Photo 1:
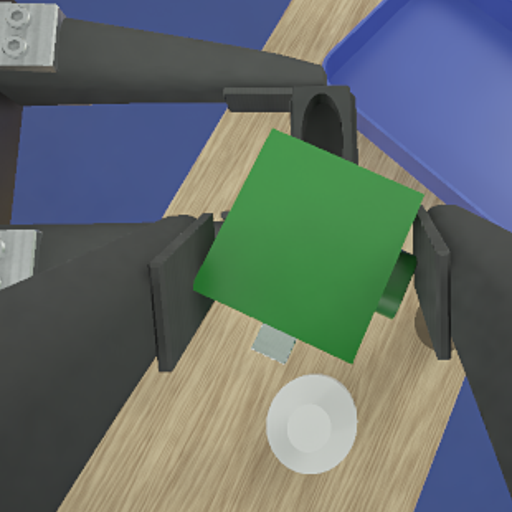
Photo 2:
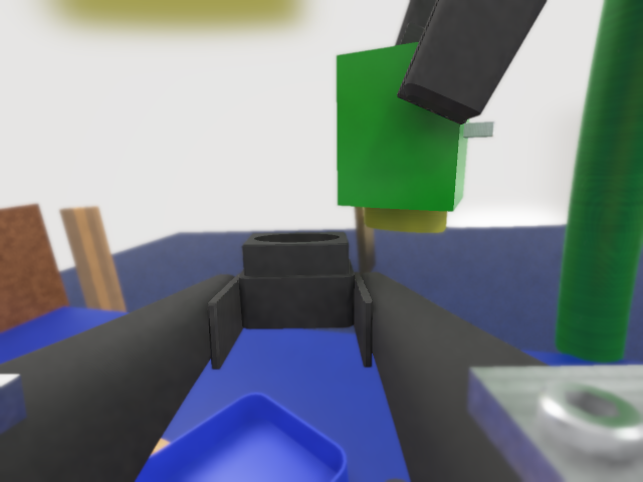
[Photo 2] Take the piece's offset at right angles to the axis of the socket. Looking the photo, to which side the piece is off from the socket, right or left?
Right

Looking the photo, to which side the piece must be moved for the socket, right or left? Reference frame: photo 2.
Left

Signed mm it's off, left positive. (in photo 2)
-30 mm

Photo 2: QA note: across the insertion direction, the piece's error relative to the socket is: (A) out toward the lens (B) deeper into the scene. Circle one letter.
B

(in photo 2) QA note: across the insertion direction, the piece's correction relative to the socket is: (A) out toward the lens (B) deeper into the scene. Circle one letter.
A

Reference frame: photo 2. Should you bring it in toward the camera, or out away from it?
In toward the camera
